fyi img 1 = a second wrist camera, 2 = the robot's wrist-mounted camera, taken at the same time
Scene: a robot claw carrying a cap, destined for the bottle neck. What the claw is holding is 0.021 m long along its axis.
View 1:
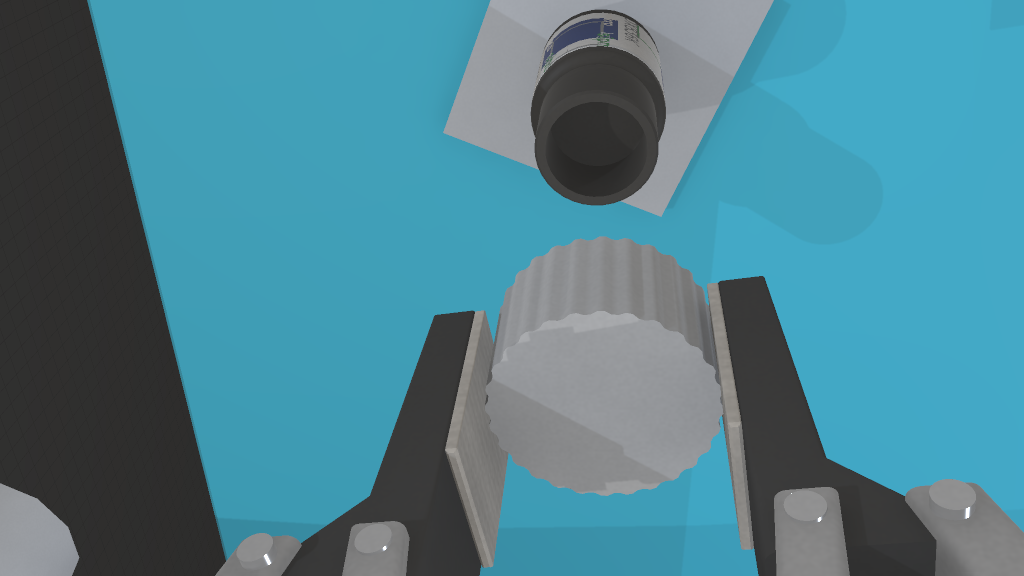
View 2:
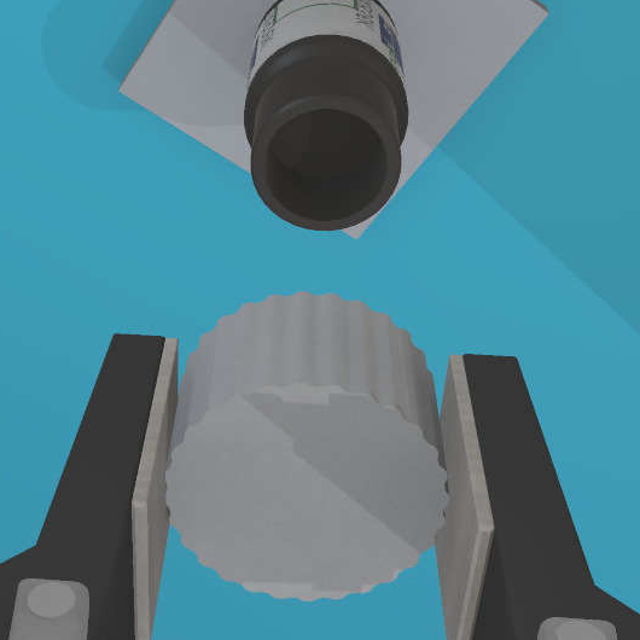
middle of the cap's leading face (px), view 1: (604, 328)
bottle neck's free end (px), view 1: (596, 150)
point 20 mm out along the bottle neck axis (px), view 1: (594, 185)
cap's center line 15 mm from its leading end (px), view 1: (603, 383)
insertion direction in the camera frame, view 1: [0.09, -0.51, 0.85]
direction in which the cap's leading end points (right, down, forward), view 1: [0.09, -0.54, 0.84]
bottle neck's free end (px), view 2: (325, 166)
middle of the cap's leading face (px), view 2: (306, 400)
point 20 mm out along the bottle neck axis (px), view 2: (325, 215)
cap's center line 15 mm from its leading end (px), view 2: (305, 467)
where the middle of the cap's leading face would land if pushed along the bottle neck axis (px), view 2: (311, 162)
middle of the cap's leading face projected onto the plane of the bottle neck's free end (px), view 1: (607, 151)

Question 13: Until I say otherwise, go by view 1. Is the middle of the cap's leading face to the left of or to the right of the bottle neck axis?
right

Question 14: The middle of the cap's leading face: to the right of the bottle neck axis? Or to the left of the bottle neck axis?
right

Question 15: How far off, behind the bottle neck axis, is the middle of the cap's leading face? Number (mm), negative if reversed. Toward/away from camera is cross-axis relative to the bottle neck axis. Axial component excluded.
+0.3

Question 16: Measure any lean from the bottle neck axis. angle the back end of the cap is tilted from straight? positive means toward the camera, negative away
-2°

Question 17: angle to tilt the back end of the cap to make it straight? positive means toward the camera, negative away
+2°
